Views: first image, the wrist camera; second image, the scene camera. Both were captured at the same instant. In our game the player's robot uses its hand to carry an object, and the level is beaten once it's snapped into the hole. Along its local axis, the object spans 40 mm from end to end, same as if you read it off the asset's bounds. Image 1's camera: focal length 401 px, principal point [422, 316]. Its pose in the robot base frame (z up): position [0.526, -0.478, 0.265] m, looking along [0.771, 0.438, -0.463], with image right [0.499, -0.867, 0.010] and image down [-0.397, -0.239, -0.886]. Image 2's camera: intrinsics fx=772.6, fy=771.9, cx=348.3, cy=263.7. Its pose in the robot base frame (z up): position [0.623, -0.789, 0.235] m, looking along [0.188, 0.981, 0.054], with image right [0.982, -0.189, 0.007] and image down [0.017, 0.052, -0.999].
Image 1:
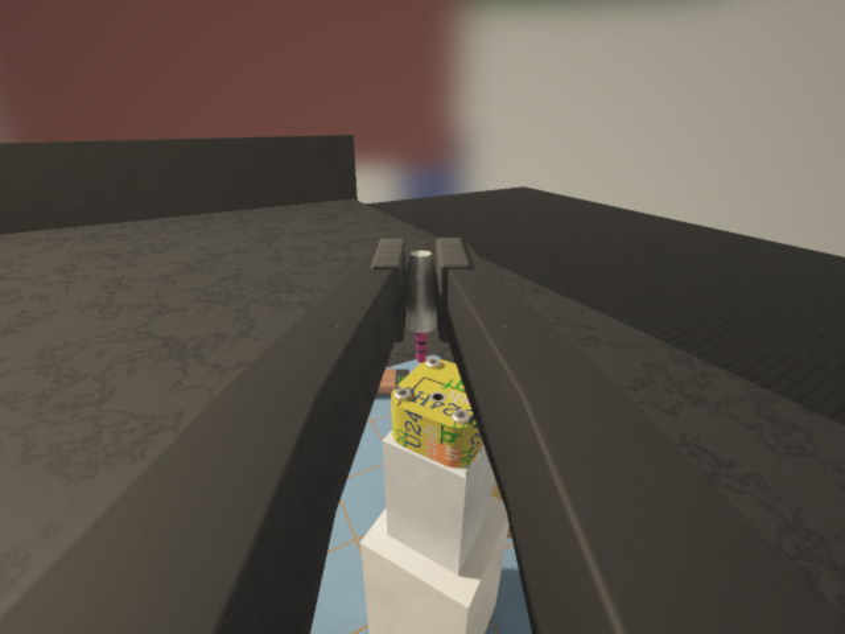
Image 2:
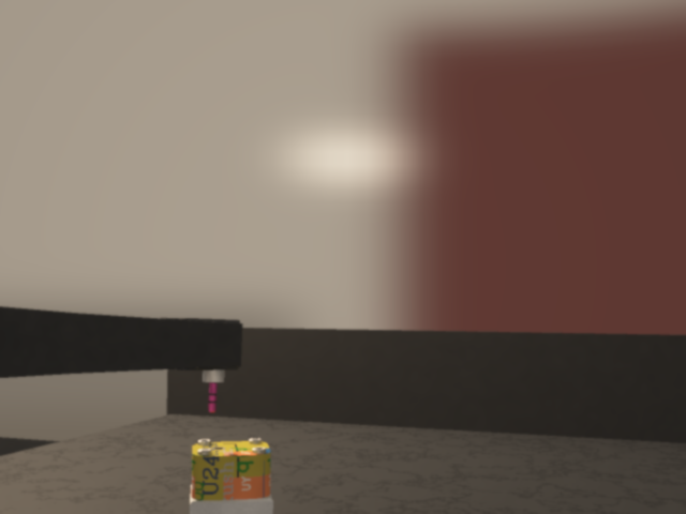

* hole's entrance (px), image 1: [437, 397]
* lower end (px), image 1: [421, 361]
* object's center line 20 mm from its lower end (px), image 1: [421, 310]
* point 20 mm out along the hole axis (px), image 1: [439, 351]
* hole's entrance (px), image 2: [218, 448]
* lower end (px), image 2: [212, 411]
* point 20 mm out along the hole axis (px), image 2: [219, 404]
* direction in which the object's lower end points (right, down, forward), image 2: [-0.03, 1.00, -0.09]
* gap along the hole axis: 16.0 mm
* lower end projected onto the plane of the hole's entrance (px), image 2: [211, 446]
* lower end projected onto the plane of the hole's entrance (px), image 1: [421, 397]

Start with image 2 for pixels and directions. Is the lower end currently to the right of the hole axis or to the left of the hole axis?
left

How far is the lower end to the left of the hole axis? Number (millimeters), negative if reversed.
+3.3

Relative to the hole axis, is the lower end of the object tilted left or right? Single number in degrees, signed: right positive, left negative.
-1.5

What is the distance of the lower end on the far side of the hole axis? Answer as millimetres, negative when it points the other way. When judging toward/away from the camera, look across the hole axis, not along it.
+5.3

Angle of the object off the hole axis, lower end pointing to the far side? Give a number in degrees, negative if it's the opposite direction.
-1.9

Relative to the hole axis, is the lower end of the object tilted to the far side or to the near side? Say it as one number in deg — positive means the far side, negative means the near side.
-1.9

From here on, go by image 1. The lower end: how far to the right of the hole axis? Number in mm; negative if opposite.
-6.3

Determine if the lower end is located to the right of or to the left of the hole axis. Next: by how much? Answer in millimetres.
6.3 mm left
